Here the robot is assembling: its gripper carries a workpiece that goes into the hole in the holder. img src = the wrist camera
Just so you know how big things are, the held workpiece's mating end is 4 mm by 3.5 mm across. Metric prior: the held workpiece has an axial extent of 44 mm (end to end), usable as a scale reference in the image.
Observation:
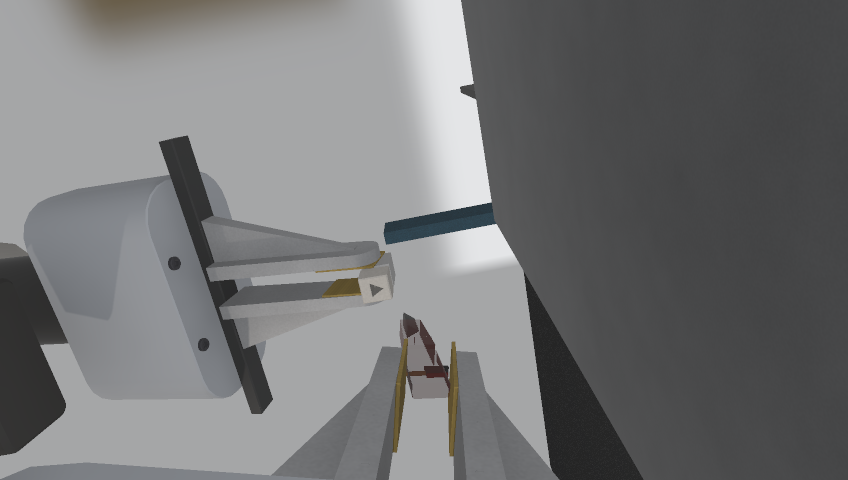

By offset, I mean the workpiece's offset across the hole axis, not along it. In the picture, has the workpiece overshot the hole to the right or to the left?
It has overshot to the right.

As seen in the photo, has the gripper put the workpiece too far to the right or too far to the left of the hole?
It has put it too far to the right.

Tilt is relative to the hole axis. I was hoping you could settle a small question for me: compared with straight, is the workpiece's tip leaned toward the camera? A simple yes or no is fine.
No

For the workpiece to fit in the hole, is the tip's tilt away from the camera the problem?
Yes

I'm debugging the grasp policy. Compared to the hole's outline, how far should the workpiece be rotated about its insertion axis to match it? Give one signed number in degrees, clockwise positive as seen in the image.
-13°

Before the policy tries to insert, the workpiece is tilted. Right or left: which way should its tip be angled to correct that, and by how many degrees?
Right, 8 degrees

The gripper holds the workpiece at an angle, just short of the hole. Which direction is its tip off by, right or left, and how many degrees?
Left, 8 degrees

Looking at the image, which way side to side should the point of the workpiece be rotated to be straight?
Right
